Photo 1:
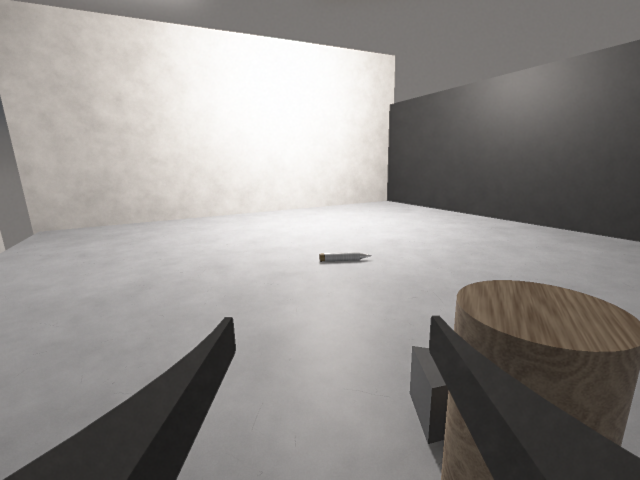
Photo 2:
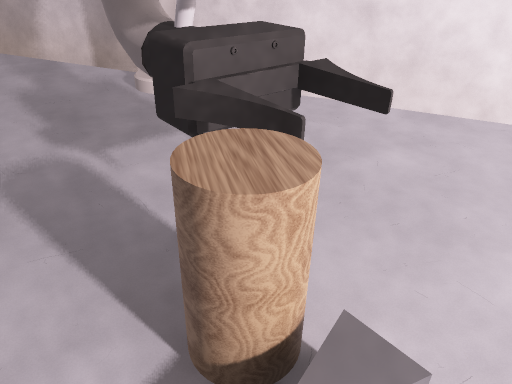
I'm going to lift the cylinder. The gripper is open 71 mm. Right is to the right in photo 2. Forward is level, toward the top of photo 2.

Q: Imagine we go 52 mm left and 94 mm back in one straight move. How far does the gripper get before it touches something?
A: About 15 mm
